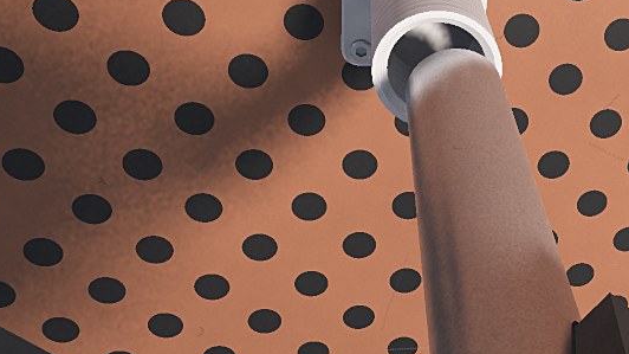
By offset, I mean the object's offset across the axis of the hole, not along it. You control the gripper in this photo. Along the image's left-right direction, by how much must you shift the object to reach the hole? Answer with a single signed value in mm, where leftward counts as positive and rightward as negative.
+2.6 mm

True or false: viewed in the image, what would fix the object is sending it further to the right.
False

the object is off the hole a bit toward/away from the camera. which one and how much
away, 3.0 mm

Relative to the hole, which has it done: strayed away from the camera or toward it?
away

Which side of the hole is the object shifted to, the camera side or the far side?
The far side, 3.0 mm.
